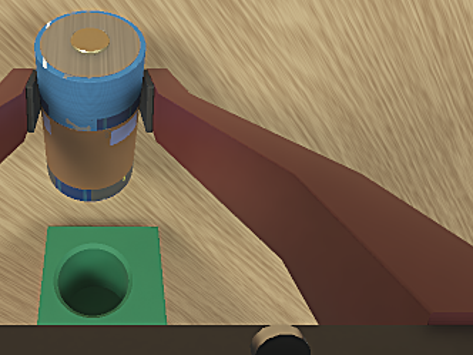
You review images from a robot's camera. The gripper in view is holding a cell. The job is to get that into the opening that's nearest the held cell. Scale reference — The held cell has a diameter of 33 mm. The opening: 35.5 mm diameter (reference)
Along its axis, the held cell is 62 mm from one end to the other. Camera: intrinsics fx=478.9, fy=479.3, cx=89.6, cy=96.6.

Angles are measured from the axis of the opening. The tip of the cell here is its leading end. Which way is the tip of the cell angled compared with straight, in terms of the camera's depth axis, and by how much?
Away from the camera, 5°
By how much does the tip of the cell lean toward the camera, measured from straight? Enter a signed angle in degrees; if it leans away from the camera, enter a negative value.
-5°
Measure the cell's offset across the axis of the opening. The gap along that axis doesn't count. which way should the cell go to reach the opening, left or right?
left
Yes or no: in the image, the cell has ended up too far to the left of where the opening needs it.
No
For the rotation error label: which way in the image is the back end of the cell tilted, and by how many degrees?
Right, 2°
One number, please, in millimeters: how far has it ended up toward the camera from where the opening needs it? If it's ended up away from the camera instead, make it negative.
-2 mm
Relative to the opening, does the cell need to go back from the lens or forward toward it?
Forward toward the lens, 2 mm.
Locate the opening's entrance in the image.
(93, 278)
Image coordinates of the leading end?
(90, 165)
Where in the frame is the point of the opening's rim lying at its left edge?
(57, 280)
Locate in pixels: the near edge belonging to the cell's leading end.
(92, 202)
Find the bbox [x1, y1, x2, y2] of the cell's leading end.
[47, 132, 132, 201]
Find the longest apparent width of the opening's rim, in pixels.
71 px
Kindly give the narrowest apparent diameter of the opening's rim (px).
67 px
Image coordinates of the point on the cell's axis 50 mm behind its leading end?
(90, 70)
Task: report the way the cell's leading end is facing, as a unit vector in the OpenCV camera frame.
[0.00, 0.69, 0.72]
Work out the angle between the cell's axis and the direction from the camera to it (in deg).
36 degrees
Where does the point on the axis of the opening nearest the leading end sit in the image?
(86, 168)
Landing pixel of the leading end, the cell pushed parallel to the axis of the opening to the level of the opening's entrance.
(95, 275)
